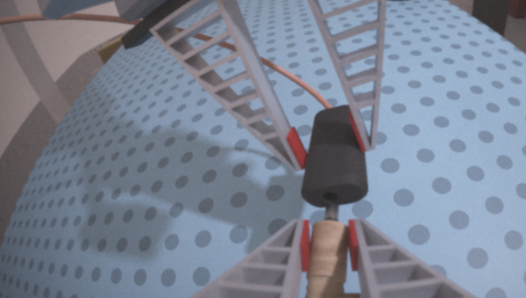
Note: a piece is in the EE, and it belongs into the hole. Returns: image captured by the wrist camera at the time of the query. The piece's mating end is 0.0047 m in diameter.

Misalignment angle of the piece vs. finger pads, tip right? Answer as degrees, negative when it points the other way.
5

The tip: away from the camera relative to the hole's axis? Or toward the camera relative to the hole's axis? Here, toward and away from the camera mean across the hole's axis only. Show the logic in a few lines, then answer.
Tip at [332, 206], hole at [330, 197]
Gap along the axis ≈ 1.8 mm
Pushed straight in, it lands at [332, 202]
Its miss has a component of 4.6 px away from the camera
Scale that way ≈ 1.98 px/mm
Offset = 4.6 / 1.98 = 2.3 mm
Answer: away

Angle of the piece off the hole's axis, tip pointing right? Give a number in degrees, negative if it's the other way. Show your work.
Tip at [332, 206]
20 mm back along its center line: [327, 263]
If it were straight, that would be at [330, 258]
The difference has a component of 2.2 px left
At about 3.48 px/mm, that's 2.2 / 3.48 = 0.6 mm
Its rear end leans asin(0.6 / 20) = 2° that way, so its tip points right
Answer: 2

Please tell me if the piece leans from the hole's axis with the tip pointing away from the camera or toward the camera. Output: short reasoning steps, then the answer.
Tip at [332, 206]
20 mm back along its center line: [327, 263]
If it were straight, that would be at [330, 258]
The difference has a component of 6.4 px away from the camera
At about 1.61 px/mm, that's 6.4 / 1.61 = 4.0 mm
Its rear end leans asin(4.0 / 20) = 12° that way, so its tip points toward the camera
Answer: toward

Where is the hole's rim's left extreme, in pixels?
[322, 197]

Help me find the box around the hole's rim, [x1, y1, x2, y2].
[322, 192, 338, 202]

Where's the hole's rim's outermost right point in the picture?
[338, 197]

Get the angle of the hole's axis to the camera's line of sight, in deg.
48°

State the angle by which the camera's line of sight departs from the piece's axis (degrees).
61°

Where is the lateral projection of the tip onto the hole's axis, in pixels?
[330, 201]

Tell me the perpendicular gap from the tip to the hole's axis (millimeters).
2.5 mm
